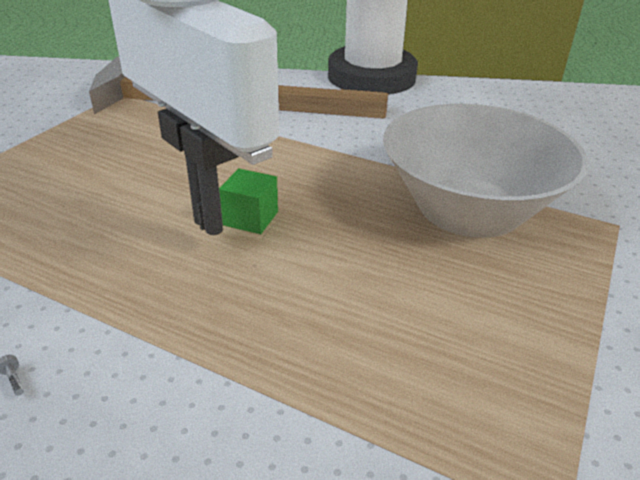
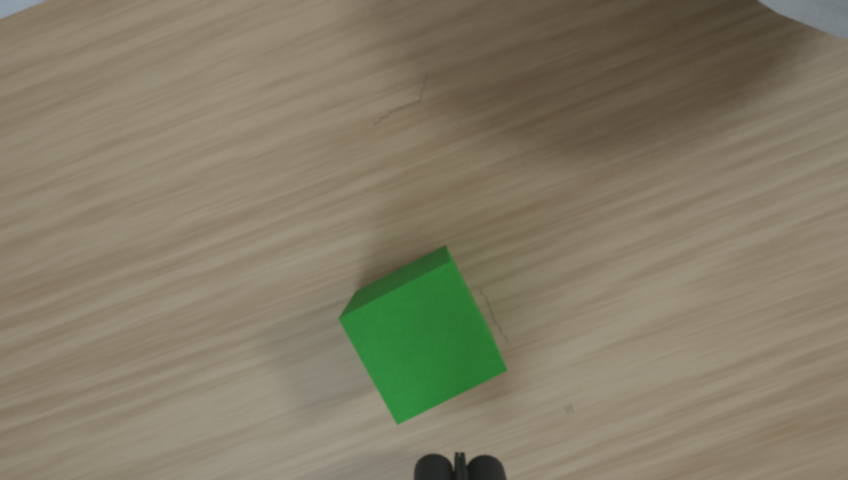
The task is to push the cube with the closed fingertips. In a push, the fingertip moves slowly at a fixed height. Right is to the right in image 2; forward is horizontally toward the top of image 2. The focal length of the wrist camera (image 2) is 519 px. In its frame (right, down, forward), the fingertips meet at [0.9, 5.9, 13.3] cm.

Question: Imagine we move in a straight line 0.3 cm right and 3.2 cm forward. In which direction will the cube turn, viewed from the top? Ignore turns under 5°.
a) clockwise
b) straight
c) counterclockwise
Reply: c
